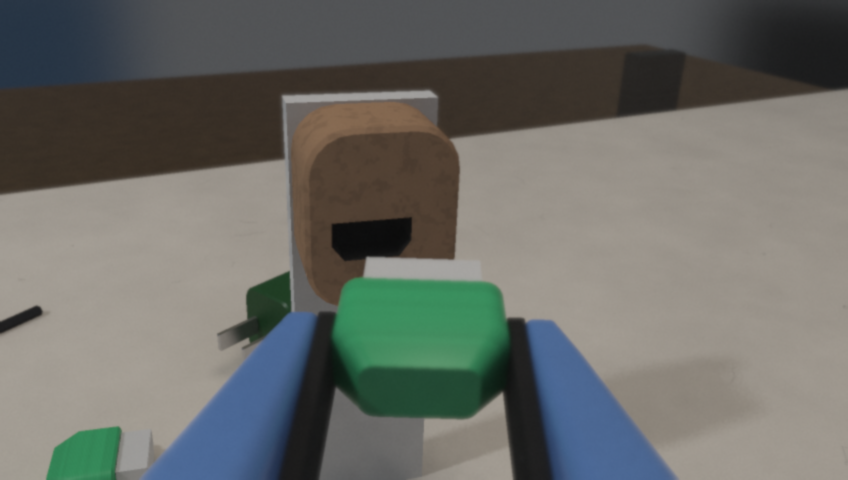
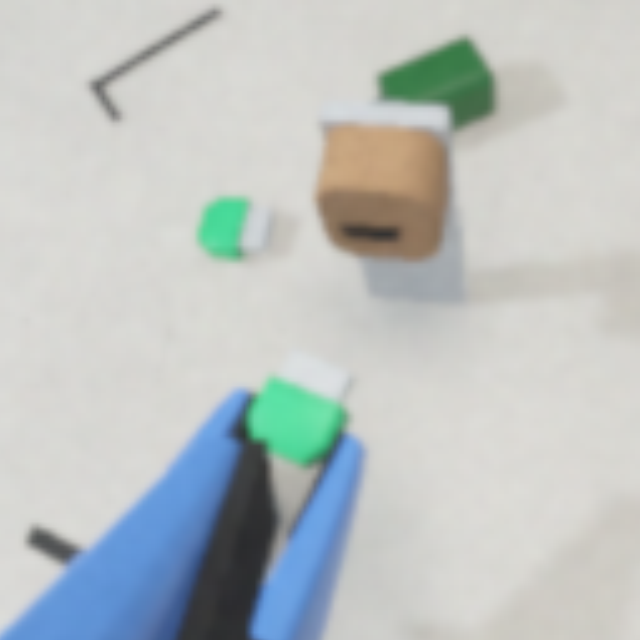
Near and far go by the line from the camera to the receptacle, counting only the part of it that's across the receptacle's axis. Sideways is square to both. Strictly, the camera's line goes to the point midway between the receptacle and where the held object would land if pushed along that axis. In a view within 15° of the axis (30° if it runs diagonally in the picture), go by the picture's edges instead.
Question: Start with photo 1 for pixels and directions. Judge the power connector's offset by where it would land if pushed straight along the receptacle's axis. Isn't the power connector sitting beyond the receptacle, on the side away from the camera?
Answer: No
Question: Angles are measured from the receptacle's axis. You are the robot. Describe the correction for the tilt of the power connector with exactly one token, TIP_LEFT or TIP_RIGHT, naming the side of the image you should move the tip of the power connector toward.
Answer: TIP_LEFT
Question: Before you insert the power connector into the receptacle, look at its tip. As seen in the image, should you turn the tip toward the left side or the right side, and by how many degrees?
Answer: The left side, 17 degrees
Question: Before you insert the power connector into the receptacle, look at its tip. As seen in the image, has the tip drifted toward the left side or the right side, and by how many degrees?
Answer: The right side, 17 degrees
